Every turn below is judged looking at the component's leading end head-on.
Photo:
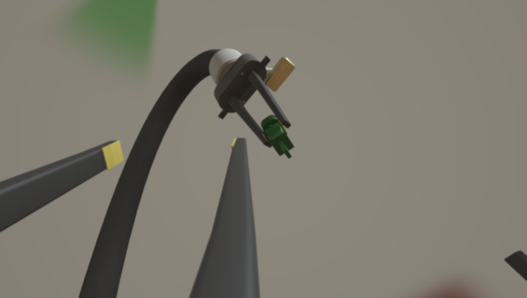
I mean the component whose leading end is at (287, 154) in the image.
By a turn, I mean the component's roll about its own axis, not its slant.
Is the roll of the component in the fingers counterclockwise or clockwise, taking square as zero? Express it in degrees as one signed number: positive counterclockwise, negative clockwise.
-17
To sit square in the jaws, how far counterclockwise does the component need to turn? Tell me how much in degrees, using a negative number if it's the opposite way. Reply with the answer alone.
17
